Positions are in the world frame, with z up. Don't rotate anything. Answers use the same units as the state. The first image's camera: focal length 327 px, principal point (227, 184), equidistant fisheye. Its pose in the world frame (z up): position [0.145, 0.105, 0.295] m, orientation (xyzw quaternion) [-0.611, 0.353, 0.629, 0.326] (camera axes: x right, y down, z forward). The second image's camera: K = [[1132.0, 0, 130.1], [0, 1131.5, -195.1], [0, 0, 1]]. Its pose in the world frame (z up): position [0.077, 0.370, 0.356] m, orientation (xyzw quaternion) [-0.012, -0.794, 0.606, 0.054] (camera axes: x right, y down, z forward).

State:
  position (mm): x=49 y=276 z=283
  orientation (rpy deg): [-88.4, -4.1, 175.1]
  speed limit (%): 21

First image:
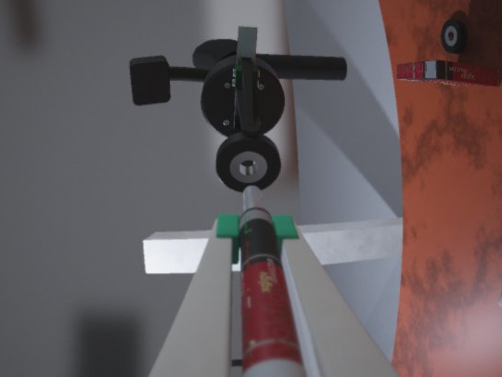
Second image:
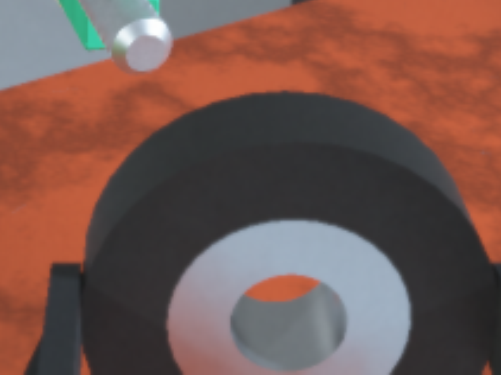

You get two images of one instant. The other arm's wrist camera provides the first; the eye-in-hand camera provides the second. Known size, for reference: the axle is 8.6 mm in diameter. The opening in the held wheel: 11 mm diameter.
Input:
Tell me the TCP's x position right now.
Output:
49 mm
